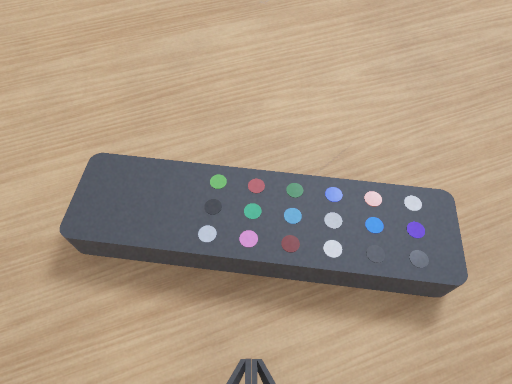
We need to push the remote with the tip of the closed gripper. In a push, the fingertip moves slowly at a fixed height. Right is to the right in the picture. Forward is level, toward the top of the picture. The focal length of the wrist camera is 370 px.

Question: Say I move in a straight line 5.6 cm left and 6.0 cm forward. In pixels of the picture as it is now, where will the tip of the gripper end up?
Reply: (121, 208)

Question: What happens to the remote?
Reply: It slides, and turns clockwise by about 10° (seen from above).
